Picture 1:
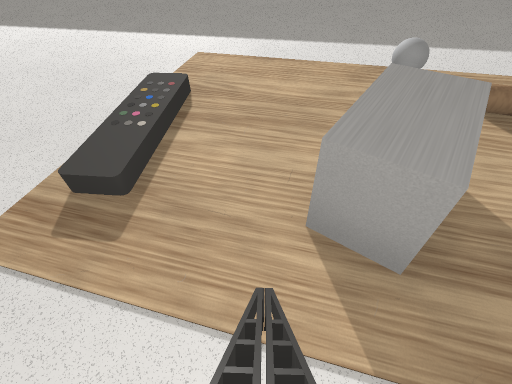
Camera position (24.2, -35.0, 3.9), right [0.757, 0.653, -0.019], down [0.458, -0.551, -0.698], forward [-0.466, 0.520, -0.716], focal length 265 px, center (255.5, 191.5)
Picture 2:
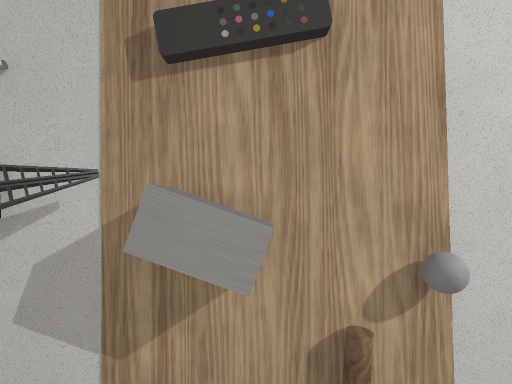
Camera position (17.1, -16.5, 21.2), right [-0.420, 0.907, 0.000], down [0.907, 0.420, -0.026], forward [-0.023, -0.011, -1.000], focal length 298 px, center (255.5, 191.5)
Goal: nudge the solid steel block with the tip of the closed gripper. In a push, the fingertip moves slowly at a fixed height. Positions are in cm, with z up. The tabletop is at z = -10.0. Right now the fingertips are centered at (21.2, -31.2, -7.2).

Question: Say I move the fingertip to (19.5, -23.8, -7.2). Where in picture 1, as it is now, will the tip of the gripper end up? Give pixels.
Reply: (321, 183)

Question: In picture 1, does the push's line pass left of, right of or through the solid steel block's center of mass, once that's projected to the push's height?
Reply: Left of it

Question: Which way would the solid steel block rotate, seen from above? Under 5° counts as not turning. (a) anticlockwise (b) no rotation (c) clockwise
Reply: c

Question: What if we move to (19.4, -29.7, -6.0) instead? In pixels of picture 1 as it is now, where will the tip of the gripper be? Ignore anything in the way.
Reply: (255, 231)

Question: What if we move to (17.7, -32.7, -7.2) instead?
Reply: (185, 270)
